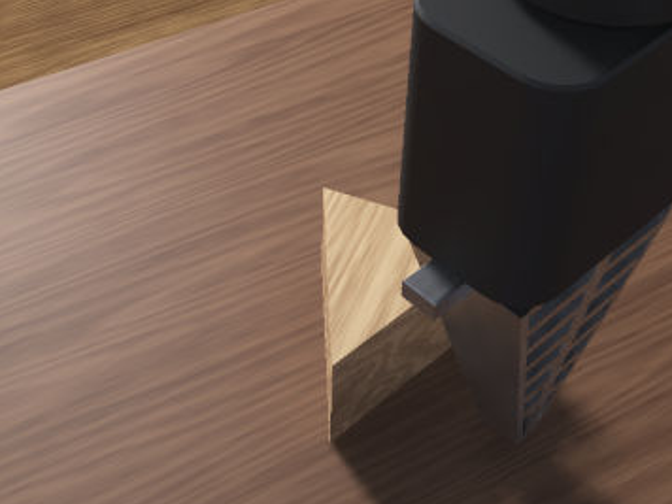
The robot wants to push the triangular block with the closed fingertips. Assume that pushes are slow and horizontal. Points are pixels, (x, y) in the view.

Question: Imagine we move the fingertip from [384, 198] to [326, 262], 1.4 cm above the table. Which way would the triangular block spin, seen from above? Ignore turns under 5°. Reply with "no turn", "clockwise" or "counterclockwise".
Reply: counterclockwise
